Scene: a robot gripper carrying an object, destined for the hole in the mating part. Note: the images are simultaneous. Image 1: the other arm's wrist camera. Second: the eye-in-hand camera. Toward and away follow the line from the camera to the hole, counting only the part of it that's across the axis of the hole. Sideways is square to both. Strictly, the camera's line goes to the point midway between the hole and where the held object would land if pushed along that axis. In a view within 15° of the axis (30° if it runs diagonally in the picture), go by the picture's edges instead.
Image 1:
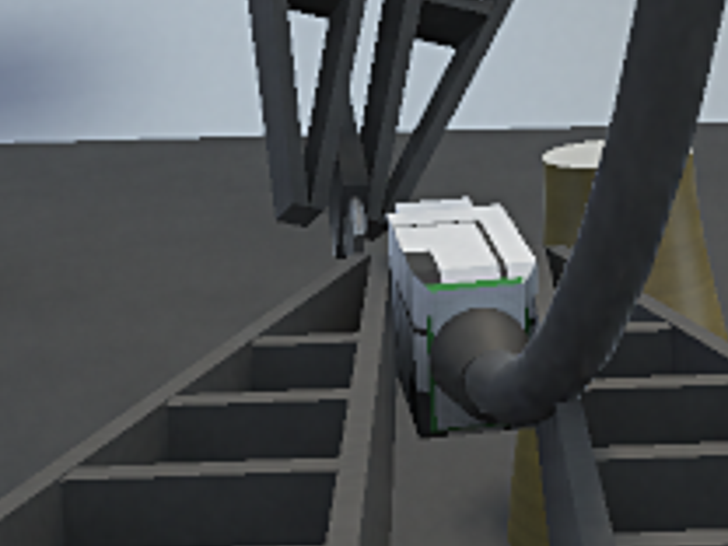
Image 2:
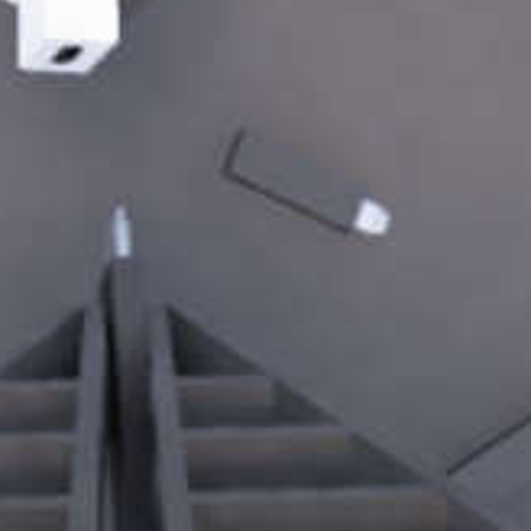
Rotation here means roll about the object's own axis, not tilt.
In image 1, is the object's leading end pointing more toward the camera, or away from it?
toward
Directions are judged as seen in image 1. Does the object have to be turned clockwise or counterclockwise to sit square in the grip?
clockwise
